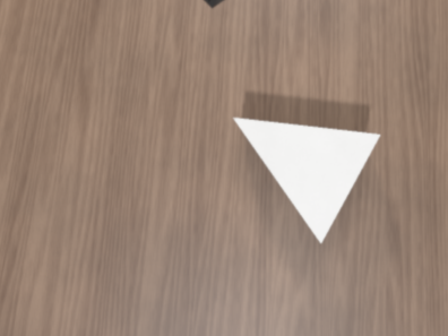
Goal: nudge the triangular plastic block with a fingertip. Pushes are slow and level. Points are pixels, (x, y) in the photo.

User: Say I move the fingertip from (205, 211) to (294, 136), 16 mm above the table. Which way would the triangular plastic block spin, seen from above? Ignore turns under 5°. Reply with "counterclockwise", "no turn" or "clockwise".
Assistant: clockwise
